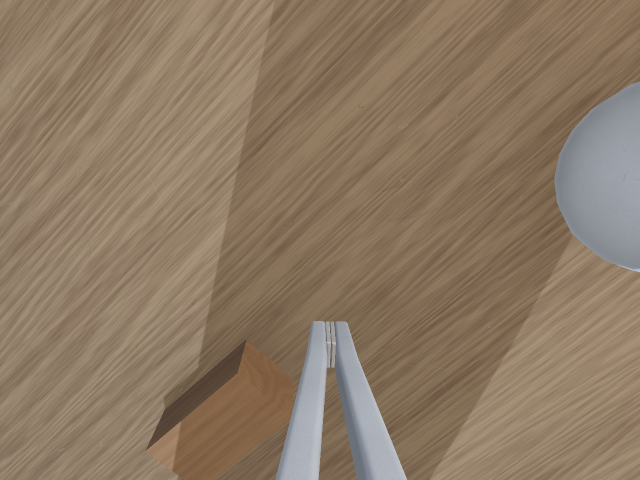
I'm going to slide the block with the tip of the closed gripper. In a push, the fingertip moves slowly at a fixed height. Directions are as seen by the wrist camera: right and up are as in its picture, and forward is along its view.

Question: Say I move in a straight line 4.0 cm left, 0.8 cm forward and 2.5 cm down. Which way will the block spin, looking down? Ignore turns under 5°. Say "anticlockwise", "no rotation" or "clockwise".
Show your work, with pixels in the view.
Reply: The push goes from (329, 333) to (239, 385).
In the view, it goes mostly left.
The center of mass is at (223, 413).
The push's line passes above the center of mass.
Pushing left, above the center of mass, turns it counterclockwise.
Answer: anticlockwise
